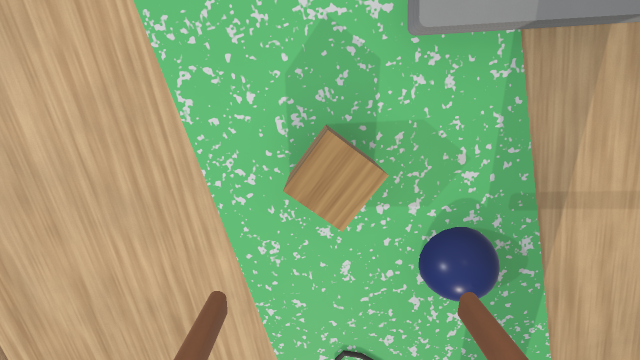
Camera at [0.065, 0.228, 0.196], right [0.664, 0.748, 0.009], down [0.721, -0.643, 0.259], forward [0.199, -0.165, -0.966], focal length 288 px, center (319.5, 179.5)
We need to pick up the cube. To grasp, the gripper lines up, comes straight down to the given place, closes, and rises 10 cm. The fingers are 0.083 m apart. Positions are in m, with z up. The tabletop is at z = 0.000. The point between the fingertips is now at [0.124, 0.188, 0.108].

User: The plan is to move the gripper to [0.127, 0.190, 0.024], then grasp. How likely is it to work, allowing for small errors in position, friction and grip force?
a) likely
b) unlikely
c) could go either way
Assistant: b

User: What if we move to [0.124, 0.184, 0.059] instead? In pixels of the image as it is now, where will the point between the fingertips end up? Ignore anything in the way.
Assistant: [329, 246]

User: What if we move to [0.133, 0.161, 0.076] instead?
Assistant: [308, 305]

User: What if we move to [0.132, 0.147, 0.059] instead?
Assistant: [288, 298]

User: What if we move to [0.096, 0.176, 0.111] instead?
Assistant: [262, 280]

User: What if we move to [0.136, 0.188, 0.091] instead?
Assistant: [358, 295]
